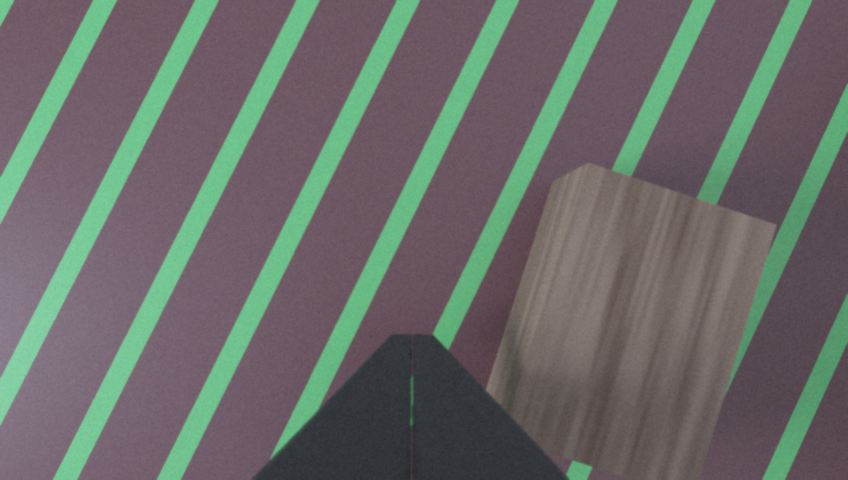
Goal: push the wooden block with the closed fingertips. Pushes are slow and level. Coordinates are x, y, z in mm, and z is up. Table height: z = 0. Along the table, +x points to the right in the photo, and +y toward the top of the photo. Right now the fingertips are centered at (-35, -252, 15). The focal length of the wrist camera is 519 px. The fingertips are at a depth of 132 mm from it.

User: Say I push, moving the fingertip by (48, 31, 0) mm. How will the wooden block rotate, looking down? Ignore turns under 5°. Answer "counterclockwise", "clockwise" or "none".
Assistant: clockwise

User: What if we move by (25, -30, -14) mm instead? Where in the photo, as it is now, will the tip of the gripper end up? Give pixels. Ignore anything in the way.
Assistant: (501, 440)

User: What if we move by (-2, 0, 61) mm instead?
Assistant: (400, 416)

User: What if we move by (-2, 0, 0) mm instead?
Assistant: (403, 341)

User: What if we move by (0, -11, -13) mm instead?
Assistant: (412, 373)

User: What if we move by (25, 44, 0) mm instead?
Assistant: (508, 170)
